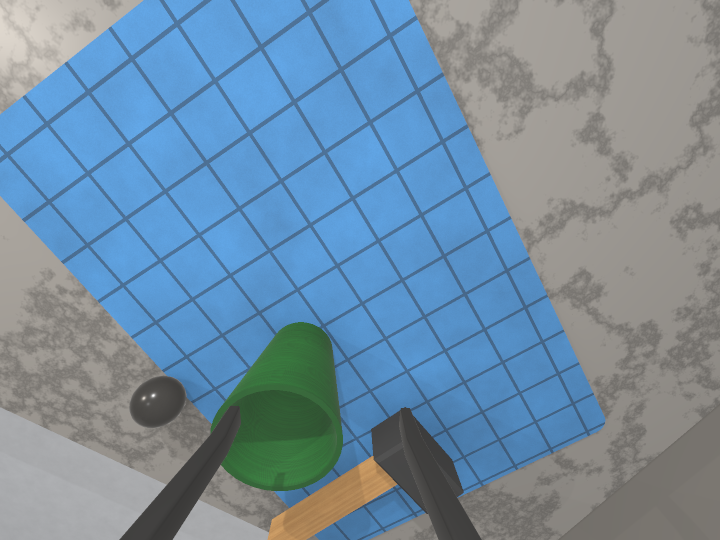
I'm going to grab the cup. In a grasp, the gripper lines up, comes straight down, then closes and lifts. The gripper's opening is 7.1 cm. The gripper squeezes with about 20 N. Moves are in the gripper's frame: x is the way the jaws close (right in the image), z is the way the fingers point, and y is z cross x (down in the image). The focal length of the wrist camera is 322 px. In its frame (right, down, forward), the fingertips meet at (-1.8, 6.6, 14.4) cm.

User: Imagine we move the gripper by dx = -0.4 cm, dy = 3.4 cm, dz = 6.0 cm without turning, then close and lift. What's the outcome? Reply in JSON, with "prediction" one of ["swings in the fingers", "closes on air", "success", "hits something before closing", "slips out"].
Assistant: {"prediction": "success"}

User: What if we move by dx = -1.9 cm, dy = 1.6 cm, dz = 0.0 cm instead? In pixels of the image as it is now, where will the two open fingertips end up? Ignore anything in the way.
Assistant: (201, 443) and (357, 445)

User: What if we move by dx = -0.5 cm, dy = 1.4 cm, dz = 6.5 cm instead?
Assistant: (267, 361) and (376, 363)
